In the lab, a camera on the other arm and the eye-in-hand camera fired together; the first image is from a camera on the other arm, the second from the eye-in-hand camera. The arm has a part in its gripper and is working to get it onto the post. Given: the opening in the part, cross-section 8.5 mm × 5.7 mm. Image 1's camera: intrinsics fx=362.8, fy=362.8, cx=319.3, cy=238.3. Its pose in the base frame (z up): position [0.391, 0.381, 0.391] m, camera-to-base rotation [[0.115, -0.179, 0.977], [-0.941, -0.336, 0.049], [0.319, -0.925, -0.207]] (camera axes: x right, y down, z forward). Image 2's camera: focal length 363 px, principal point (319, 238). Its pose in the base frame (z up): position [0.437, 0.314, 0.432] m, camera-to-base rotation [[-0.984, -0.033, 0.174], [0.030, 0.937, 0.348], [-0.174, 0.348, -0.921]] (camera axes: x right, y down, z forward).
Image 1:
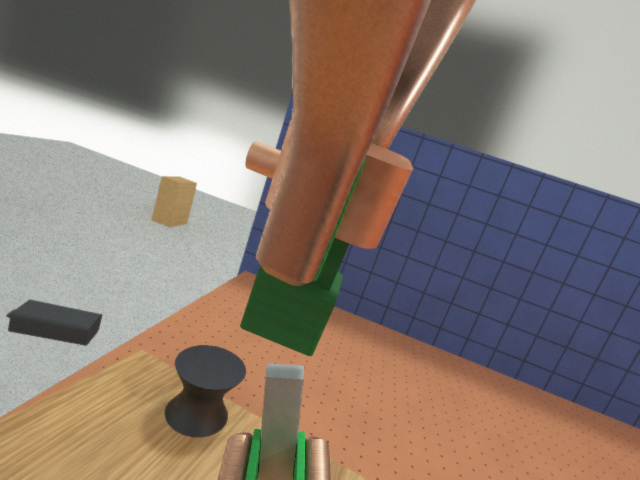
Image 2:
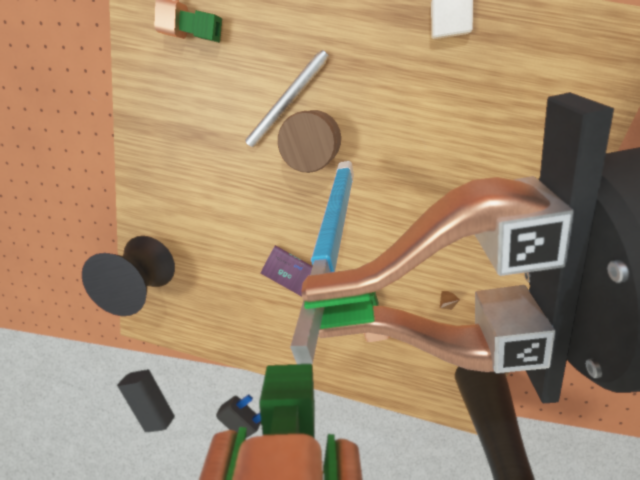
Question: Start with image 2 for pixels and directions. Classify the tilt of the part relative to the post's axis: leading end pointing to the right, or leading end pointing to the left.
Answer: Left

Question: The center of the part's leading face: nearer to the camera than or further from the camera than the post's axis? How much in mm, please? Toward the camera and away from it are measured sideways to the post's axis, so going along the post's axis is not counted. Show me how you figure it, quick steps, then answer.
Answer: Image 2: leading end at (291, 387), post at (301, 355)
Image 1: leading end at (283, 325), post at (285, 371)
Let g be the gap along the axis, d the offset away from image 2's camera, and s the offset to the right in image 2
s ≈ -0.7 mm
In image 2 it looks 8.7 mm out along the axis: 0.79 g + 0.61 d = 8.7
In image 1 it looks -1.3 mm across the axis (right is positive): -0.92 d - 0.4 s = -1.3
Solving: g = 9.7 mm, d = 1.7 mm
Answer: 1.7 mm further

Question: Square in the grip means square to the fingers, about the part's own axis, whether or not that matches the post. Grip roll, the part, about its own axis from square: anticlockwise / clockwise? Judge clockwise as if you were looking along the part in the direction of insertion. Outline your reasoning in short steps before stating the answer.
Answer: Across its leading end, its midline runs from (268, 388) to (314, 386)
Square in the fingers, that would run from (268, 385) to (313, 389)
So it's rolled about 8° anticlockwise
Answer: Anticlockwise

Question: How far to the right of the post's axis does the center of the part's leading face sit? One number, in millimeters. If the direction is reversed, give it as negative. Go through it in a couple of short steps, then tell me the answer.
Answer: Leading end at (291, 387), post at (301, 355)
Gap along the axis ≈ 9.6 mm
Pushed straight on, it lands at (298, 358)
Its miss has a component of 2.4 px to the left
Scale that way ≈ 3.44 px/mm
Offset = 2.4 / 3.44 = 0.7 mm
Answer: -0.7

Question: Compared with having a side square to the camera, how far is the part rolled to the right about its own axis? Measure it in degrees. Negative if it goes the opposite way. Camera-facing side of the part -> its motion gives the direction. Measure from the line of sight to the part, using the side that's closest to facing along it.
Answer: -8

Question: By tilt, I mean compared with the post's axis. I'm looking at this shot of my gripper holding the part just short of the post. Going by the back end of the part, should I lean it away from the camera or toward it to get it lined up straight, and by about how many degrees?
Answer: Away from the camera, 17°

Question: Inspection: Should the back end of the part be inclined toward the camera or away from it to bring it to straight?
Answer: The back end should be inclined 17° away from the camera.

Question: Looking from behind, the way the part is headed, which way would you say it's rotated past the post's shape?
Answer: Clockwise.
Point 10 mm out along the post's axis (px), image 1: (289, 326)
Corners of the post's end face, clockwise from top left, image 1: (267, 363), (304, 365), (304, 379), (265, 376)
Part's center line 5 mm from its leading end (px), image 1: (290, 306)
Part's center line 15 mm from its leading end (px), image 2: (286, 432)
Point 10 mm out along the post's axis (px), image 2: (294, 385)
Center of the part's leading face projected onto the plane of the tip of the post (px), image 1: (279, 367)

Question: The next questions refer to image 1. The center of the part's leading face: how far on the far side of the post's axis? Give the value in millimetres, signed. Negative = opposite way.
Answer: 1.3

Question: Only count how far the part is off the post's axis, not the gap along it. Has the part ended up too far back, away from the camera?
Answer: Yes
